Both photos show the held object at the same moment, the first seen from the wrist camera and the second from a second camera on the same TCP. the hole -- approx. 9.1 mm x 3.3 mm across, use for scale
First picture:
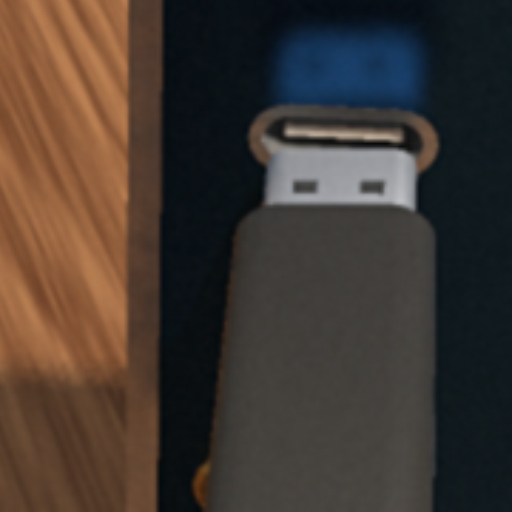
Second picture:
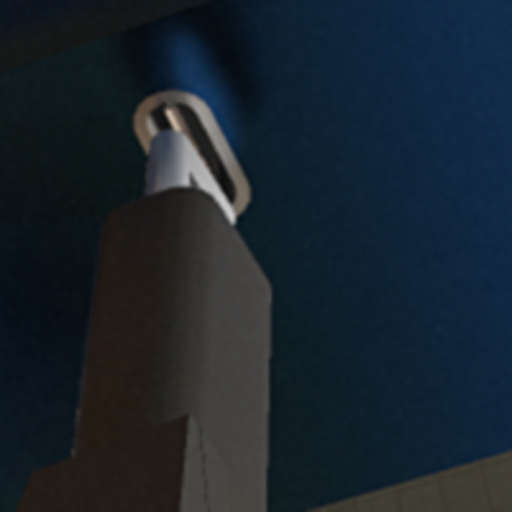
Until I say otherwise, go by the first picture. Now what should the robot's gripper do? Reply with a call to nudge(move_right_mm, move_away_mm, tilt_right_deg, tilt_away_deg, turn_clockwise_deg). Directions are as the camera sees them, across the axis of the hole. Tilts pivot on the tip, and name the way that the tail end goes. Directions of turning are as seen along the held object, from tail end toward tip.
nudge(0.0, 0.0, 0, -2, 4)
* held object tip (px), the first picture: x=342, y=163
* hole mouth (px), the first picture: x=343, y=141
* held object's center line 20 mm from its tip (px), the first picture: x=324, y=441
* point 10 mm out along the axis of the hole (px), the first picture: x=335, y=262
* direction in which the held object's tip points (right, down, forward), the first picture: [0.00, -0.50, 0.87]
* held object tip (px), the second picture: x=192, y=178
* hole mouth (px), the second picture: x=192, y=157
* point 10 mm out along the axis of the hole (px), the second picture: x=190, y=267
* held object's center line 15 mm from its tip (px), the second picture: x=179, y=355
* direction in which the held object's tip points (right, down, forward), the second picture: [0.05, -0.48, 0.88]
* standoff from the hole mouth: 2.0 mm
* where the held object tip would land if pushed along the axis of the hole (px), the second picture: x=192, y=157
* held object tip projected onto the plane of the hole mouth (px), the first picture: x=343, y=141
